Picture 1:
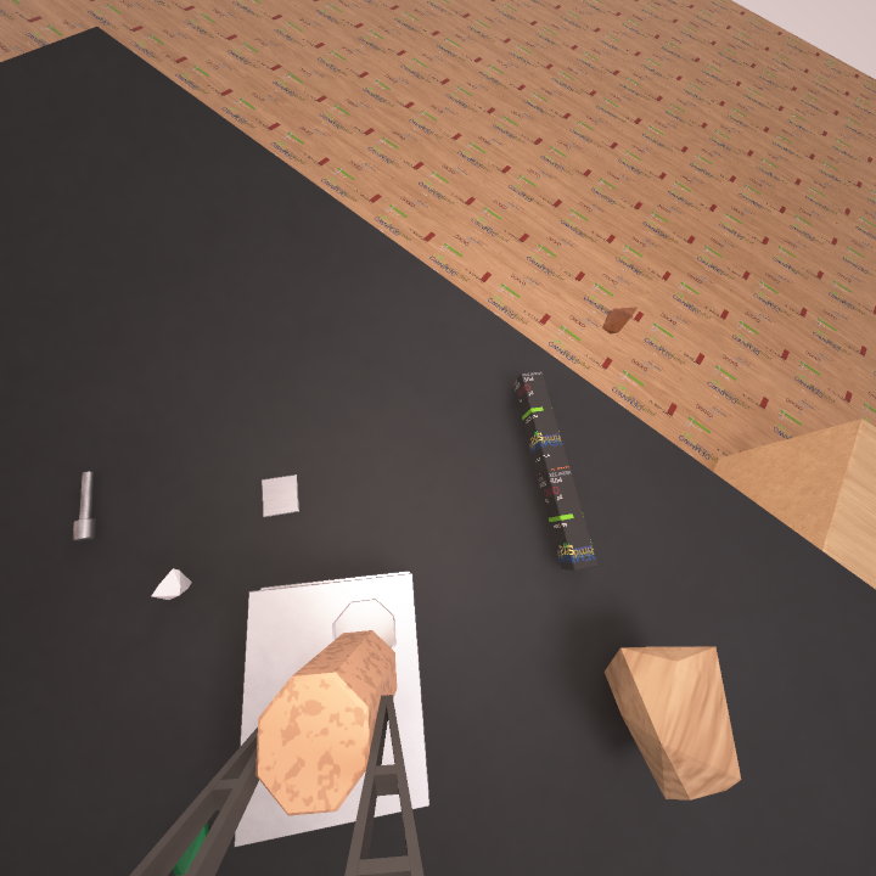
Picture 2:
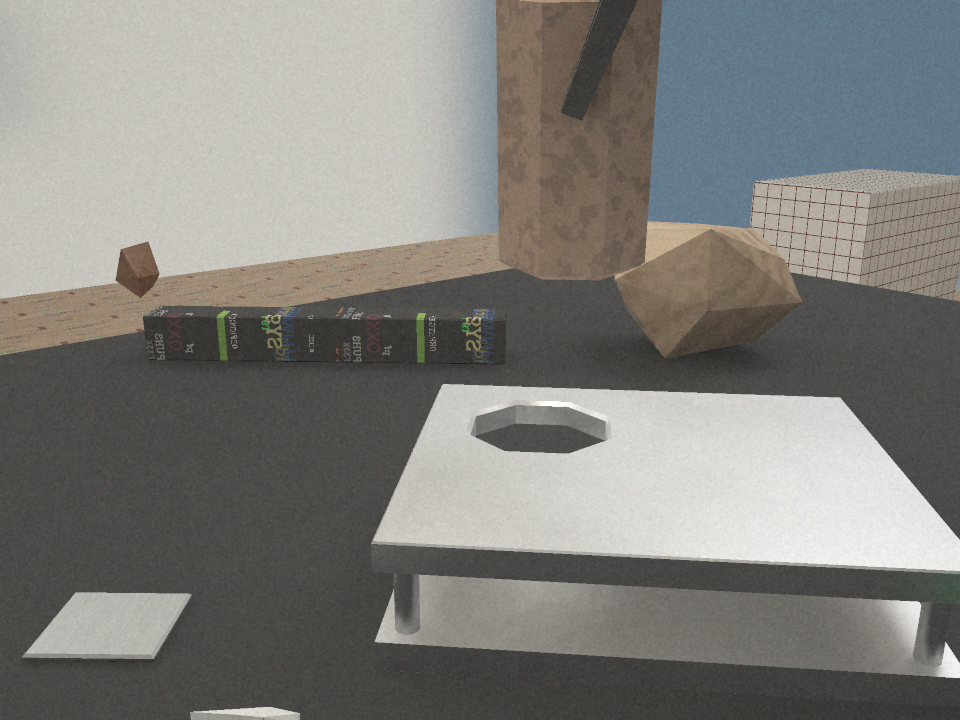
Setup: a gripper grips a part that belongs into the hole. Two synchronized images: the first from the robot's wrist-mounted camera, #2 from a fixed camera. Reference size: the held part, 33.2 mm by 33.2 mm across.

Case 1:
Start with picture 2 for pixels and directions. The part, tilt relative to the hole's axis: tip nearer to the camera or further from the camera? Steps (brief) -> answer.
If it were straight, the part would be seen about 80° from end-on
It's seen about 70° from end-on
Its back end leans 80 - 70 = 10° nearer to the camera, so its tip points further from the camera
=> further
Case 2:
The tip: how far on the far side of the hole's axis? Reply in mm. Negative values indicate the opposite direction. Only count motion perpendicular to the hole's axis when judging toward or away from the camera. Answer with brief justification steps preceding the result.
Tip at (571, 255), hole at (539, 424)
Gap along the axis ≈ 43.1 mm
Pushed straight in, it lands at (565, 426)
Its miss has a component of 0.4 px nearer to the camera
Scale that way ≈ 1.44 px/mm
Offset = 0.4 / 1.44 = 0.3 mm
=> -0.3
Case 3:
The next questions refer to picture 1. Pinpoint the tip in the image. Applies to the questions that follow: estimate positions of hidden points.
(359, 672)
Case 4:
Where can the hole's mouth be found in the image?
(364, 634)
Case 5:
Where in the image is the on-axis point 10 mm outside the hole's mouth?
(363, 638)
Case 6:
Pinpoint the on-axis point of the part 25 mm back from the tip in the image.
(344, 695)
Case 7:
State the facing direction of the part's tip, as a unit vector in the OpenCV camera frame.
[0.05, 0.31, 0.95]
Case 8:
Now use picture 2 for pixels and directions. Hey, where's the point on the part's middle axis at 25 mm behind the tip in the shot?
(574, 149)
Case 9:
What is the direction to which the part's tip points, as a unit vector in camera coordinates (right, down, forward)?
[0.02, 0.89, 0.46]
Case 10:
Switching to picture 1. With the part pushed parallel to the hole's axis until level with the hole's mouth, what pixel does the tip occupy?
(364, 647)
